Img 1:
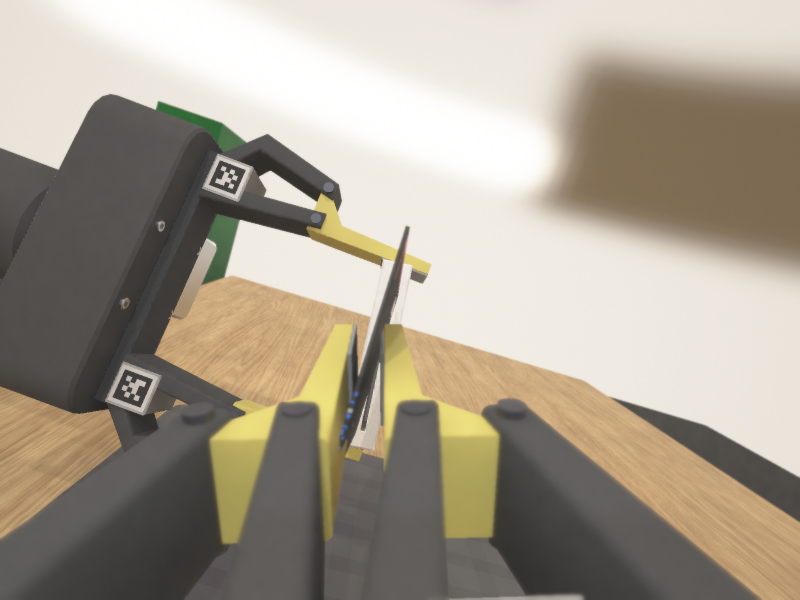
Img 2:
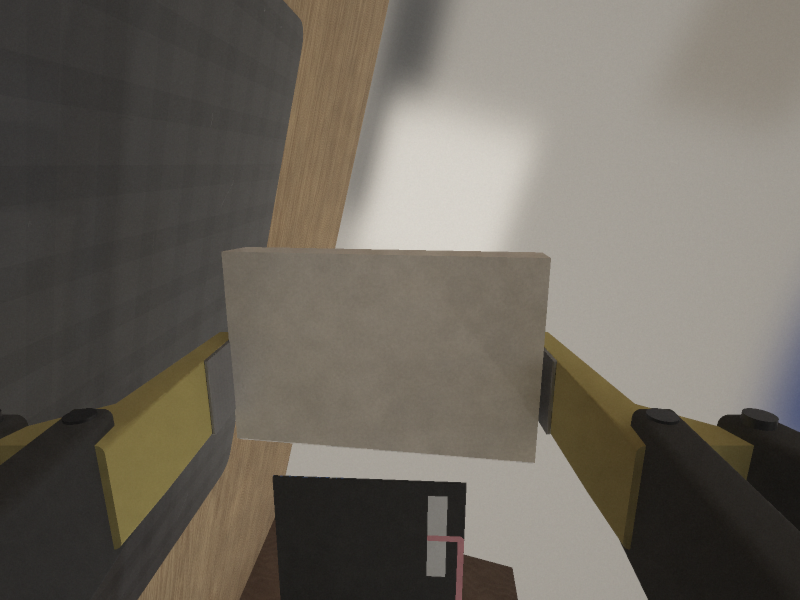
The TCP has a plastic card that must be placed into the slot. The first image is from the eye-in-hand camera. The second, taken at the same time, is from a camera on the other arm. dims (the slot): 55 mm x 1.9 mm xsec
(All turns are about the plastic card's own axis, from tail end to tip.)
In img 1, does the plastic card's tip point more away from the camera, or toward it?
Away
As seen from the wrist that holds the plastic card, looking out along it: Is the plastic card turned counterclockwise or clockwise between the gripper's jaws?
Clockwise
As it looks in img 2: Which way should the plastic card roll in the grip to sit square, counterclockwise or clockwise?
Clockwise
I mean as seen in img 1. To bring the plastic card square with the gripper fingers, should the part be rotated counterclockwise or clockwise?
Counterclockwise
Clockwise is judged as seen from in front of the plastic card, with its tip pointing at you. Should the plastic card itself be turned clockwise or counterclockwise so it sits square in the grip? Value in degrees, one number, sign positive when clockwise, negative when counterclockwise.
+18
